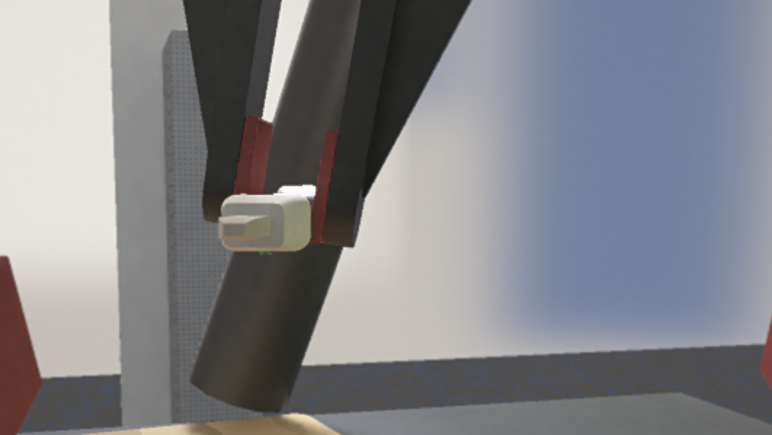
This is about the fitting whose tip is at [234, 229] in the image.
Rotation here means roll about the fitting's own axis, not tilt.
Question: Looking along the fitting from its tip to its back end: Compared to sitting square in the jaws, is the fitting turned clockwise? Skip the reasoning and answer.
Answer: No

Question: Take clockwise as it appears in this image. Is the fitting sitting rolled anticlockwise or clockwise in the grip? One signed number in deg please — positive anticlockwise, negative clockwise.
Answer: +10

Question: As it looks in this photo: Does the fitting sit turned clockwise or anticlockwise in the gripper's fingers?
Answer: Anticlockwise
